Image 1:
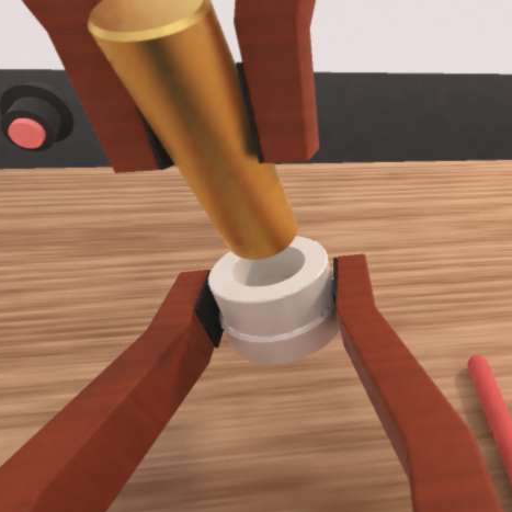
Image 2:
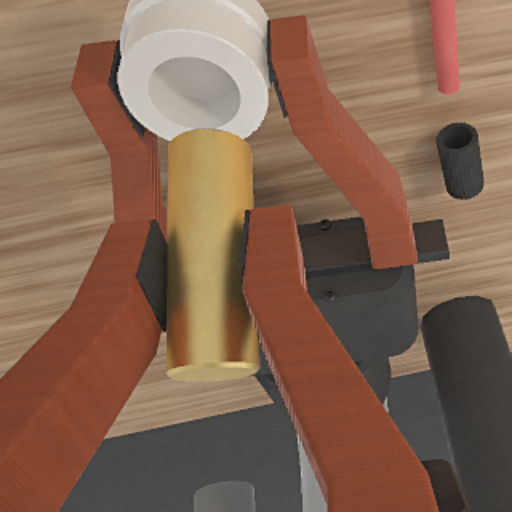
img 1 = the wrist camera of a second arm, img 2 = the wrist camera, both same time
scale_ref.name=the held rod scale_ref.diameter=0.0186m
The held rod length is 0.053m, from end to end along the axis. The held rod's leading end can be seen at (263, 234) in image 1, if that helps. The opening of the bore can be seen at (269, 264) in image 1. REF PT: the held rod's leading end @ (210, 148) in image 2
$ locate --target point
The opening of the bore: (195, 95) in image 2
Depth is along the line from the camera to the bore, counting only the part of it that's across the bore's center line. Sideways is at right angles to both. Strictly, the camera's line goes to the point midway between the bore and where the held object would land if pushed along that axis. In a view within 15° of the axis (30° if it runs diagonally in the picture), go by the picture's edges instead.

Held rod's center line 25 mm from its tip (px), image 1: (223, 156)
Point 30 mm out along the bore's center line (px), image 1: (236, 166)
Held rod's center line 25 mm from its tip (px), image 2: (212, 247)
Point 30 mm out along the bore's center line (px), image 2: (183, 185)
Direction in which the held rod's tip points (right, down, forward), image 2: [-0.11, -0.95, 0.30]
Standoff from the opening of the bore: 13.2 mm
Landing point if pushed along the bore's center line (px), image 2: (214, 111)
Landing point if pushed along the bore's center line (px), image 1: (276, 274)
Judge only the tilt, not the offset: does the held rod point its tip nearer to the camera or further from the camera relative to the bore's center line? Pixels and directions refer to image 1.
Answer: Further
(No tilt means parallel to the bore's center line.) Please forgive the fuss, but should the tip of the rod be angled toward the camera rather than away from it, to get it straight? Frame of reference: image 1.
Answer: Yes
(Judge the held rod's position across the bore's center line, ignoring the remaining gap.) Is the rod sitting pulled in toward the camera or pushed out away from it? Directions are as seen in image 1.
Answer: Pulled in toward the camera, 5.9 mm.
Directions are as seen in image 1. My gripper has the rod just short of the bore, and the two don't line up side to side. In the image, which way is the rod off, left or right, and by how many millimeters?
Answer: Right, 1.1 mm
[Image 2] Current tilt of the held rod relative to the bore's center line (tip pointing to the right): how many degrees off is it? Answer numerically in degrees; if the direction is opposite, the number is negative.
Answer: -5.8
